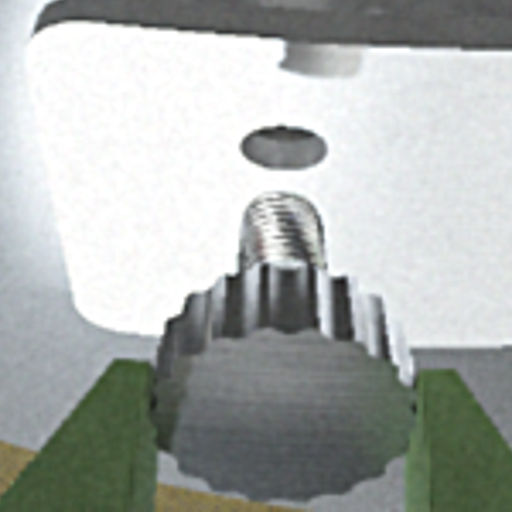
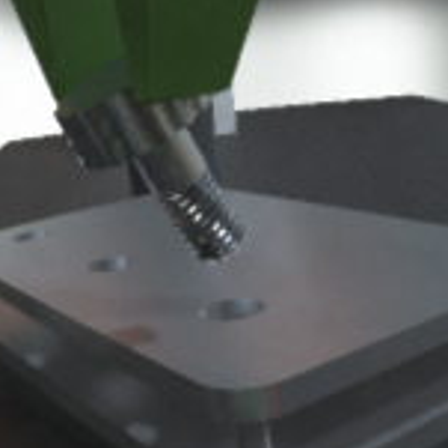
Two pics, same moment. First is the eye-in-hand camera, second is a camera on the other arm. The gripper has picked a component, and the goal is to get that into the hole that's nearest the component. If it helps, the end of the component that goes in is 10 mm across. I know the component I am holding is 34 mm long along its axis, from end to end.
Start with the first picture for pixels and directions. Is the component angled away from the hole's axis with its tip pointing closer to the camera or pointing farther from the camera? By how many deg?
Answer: 26° farther
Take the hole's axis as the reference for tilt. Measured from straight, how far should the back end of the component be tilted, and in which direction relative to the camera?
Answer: 26°, away from the camera
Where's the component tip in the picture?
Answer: [280, 221]
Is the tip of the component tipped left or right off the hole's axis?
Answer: Left
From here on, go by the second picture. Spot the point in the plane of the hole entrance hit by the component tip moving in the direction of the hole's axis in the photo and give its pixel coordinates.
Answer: [228, 310]
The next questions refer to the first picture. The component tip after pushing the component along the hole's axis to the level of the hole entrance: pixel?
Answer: [283, 145]
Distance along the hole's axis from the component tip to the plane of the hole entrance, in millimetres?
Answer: 11.2 mm
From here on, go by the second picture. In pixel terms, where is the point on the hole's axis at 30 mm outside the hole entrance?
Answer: [214, 134]
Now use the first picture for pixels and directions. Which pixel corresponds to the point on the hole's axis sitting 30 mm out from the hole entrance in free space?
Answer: [274, 368]
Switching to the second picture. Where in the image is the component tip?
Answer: [221, 247]
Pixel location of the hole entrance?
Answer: [233, 309]
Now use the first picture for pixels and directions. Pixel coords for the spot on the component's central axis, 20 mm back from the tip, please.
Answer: [282, 327]
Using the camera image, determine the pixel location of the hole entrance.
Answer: [283, 149]
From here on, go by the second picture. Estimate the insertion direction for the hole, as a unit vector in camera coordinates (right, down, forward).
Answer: [0.05, 0.95, 0.31]
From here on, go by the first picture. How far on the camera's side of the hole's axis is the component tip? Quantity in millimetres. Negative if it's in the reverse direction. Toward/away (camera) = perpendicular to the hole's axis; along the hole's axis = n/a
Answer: 1.0
